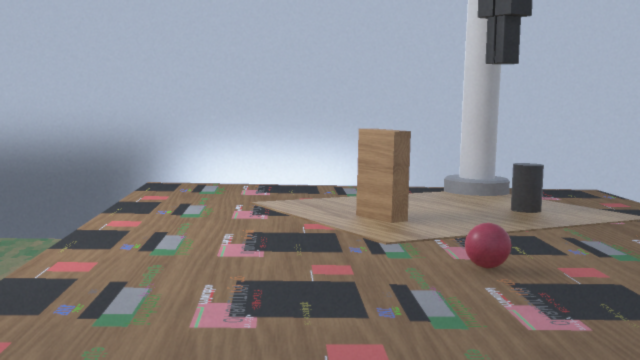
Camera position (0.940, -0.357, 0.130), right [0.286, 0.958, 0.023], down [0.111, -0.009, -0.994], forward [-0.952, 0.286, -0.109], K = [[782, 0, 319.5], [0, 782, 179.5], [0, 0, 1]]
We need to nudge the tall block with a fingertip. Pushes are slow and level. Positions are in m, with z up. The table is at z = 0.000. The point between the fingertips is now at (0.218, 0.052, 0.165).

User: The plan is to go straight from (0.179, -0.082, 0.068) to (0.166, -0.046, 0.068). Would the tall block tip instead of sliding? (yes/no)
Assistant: yes
